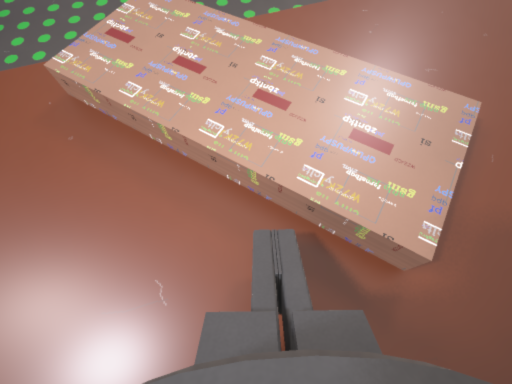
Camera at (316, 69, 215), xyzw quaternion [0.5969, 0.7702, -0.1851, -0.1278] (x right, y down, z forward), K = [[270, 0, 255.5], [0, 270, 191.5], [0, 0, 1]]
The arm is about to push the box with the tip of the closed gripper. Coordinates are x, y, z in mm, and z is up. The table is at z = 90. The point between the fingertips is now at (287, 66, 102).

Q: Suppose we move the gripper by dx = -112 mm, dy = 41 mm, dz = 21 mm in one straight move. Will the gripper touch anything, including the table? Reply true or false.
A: true

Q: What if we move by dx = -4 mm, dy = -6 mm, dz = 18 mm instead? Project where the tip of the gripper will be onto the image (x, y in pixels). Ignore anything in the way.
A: (261, 220)

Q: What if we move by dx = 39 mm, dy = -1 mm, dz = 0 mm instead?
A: (246, 350)
